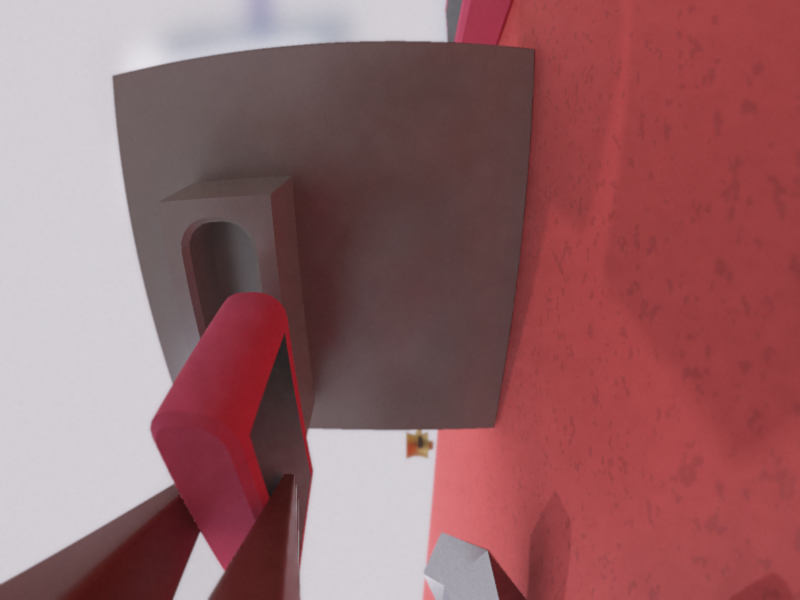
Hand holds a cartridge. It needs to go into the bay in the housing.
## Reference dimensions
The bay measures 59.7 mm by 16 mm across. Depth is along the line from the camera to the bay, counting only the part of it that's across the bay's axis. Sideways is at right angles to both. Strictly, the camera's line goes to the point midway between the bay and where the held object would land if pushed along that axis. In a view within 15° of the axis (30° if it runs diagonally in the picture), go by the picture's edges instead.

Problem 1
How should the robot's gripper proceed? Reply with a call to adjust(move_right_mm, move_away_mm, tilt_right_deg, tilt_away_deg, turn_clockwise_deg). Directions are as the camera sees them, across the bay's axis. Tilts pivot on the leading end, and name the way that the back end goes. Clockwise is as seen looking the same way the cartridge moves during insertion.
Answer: adjust(-14.5, -3.7, -2, 0, 0)
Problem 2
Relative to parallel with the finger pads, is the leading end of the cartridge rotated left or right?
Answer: Left
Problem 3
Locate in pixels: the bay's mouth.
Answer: (234, 340)
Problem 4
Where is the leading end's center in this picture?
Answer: (272, 400)
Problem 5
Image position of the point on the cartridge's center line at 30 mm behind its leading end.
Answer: (243, 501)
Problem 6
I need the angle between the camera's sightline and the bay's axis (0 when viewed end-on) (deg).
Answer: 37.9 degrees
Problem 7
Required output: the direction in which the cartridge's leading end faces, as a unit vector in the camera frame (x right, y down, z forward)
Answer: [-0.03, -0.46, 0.89]
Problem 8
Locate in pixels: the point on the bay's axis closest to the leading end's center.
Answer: (221, 362)
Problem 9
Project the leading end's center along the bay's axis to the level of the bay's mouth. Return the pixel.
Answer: (281, 375)
